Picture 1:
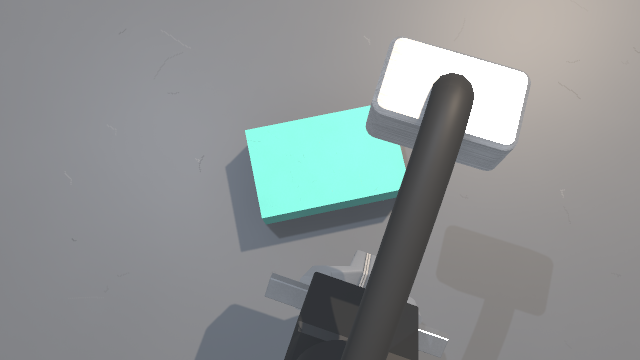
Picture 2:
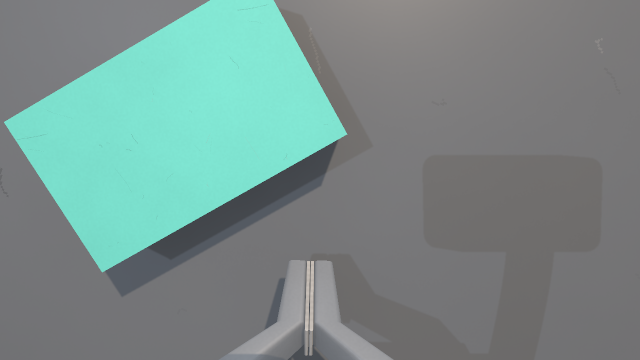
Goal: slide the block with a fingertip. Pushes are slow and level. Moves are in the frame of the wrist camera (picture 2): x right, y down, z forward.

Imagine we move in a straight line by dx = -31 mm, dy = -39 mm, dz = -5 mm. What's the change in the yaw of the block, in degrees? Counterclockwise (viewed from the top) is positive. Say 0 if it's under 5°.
0
